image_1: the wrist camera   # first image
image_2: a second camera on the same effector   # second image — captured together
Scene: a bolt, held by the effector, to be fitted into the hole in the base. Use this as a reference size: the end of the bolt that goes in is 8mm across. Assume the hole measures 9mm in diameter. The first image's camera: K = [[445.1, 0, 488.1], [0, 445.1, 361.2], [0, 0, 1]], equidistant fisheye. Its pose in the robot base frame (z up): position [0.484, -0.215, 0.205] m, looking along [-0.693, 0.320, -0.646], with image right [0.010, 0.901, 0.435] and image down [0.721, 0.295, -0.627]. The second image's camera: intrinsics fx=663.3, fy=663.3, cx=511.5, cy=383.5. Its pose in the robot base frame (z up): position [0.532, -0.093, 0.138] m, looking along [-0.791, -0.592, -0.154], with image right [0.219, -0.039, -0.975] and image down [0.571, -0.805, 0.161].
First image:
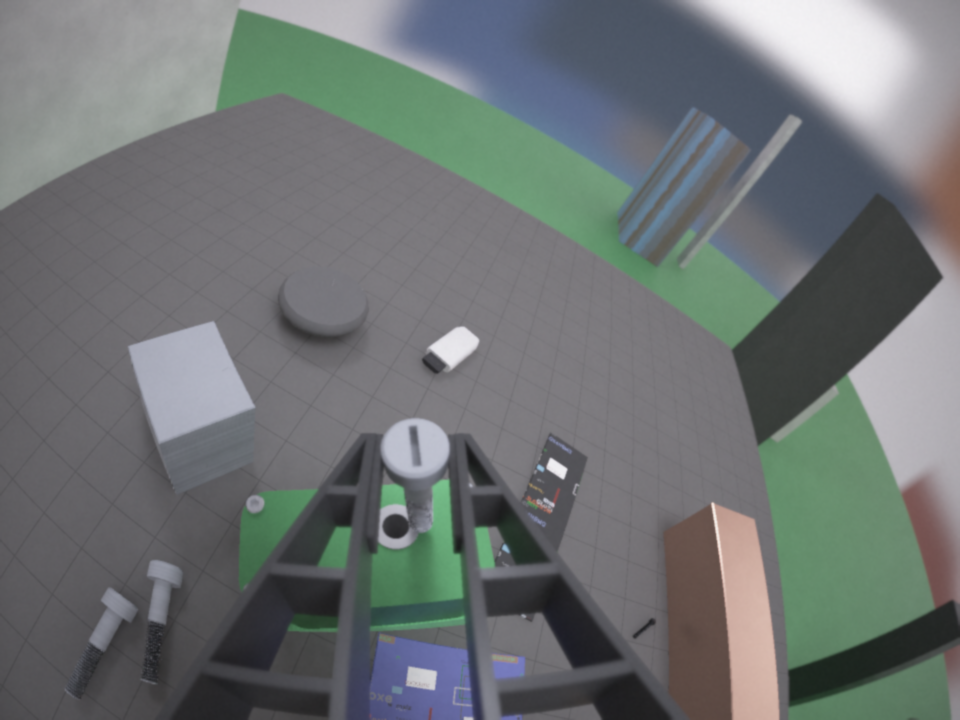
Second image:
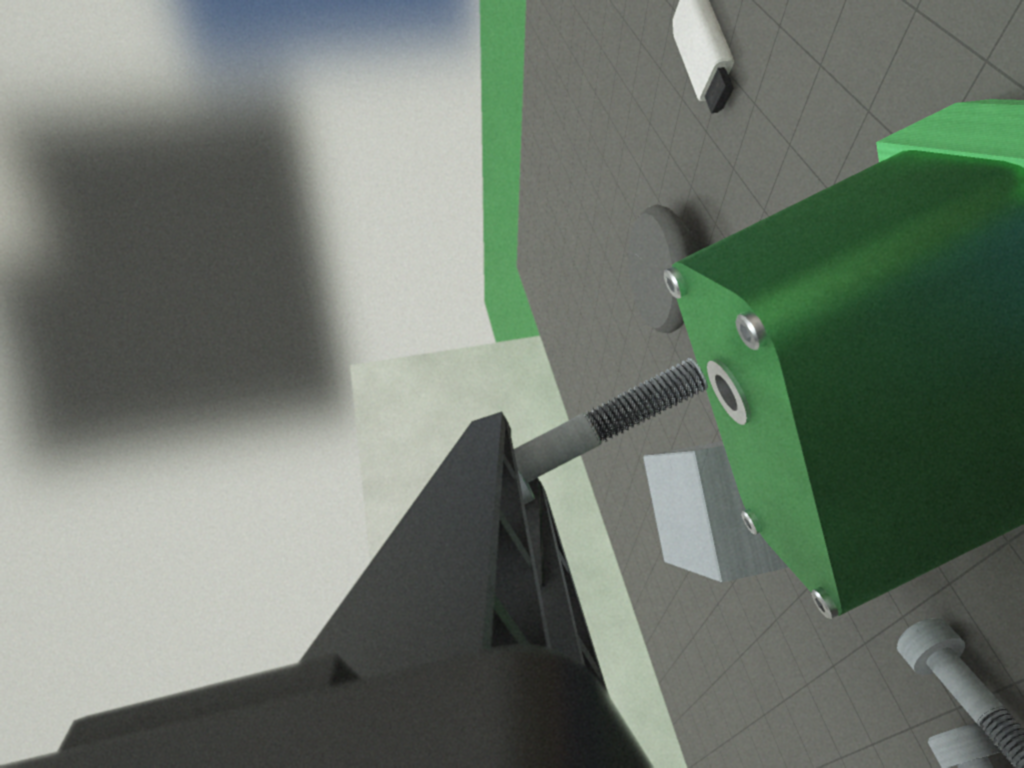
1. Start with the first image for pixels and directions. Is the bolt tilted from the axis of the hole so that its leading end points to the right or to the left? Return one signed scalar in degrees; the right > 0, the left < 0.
1.3
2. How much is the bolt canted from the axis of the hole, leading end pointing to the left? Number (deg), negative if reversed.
-1.3
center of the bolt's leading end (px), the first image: (420, 521)
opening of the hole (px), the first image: (395, 526)
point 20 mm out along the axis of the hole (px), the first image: (391, 504)
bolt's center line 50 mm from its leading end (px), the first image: (414, 446)
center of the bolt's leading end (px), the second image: (698, 373)
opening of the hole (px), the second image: (726, 392)
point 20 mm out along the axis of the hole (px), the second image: (644, 433)
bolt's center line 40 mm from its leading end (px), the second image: (531, 459)
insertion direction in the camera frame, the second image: [0.90, -0.44, 0.01]
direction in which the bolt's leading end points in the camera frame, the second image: [0.89, -0.46, 0.00]
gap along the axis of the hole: 4.8 mm
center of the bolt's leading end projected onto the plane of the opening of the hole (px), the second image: (718, 363)
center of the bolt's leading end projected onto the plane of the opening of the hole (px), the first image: (420, 526)
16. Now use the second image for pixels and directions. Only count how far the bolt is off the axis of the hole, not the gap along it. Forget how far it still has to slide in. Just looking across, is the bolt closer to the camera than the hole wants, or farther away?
closer
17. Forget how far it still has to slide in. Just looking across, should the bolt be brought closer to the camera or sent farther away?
farther away
